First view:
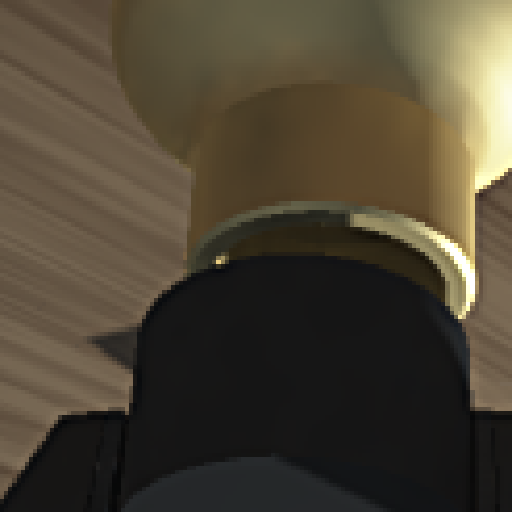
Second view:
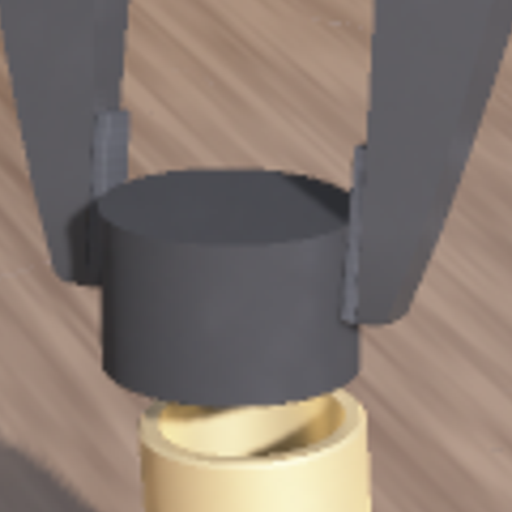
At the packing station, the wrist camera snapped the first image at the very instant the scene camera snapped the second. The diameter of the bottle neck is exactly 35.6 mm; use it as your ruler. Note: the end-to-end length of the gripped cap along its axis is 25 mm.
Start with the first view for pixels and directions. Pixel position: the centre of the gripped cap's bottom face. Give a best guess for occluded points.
(304, 355)
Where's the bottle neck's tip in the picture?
(329, 292)
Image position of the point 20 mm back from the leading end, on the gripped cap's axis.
(298, 503)
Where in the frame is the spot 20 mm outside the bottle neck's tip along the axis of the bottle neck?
(322, 440)
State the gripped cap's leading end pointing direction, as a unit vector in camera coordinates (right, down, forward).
[0.00, -0.88, 0.48]
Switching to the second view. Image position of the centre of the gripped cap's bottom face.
(231, 365)
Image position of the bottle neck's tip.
(251, 417)
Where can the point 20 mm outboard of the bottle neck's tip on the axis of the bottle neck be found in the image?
(244, 297)
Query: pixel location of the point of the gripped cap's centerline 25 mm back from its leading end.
(229, 208)
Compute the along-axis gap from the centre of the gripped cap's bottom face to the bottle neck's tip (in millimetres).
8.7 mm
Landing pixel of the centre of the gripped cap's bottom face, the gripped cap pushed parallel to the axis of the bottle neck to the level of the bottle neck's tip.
(235, 416)
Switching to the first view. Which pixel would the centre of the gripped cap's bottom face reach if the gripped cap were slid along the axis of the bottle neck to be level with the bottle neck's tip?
(308, 293)
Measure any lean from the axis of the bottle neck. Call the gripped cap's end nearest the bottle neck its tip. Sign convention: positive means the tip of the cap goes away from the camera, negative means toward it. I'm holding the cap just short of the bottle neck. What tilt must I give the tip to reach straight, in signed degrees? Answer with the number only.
-5
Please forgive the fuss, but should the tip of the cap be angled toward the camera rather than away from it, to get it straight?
Yes
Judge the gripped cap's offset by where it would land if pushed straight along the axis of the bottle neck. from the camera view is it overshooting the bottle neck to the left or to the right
to the left
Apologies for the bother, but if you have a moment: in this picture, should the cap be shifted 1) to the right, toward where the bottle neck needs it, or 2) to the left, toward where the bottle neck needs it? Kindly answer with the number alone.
1
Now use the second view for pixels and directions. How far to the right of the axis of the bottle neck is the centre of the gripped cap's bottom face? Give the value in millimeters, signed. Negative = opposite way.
-2.6
